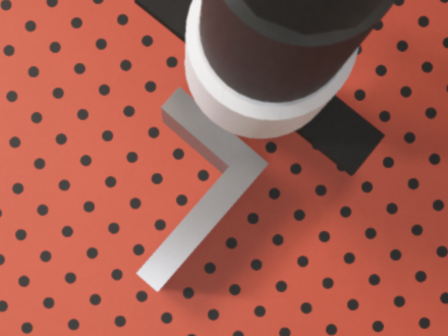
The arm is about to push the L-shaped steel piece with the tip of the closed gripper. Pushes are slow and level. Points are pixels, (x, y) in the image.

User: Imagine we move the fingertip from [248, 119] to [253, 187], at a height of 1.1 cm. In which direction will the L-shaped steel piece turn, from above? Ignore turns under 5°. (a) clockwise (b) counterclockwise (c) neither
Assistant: a
